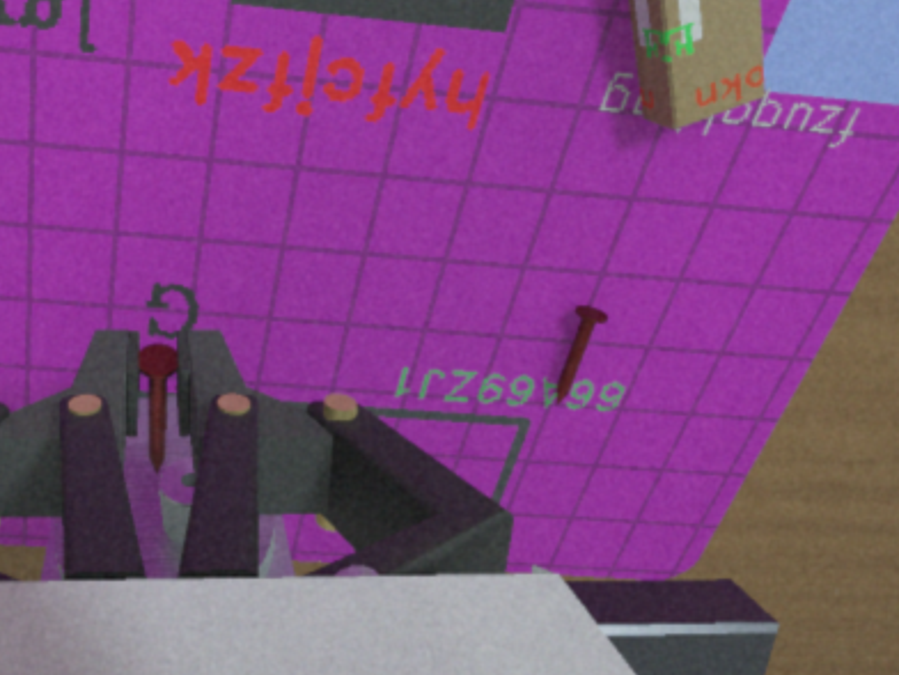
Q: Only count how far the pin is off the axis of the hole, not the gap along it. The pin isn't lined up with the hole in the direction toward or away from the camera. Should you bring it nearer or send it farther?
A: Farther
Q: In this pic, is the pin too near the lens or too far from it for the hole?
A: Too near
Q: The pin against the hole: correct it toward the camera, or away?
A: away
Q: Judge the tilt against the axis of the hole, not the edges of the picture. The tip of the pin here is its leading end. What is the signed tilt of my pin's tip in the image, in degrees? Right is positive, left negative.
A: -4.7°
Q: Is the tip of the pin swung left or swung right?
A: It's swung left.
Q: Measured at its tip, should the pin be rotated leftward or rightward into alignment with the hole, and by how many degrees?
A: Rightward, 4.7°
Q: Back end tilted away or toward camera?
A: toward
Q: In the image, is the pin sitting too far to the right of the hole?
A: No
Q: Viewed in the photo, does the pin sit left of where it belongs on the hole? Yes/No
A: Yes
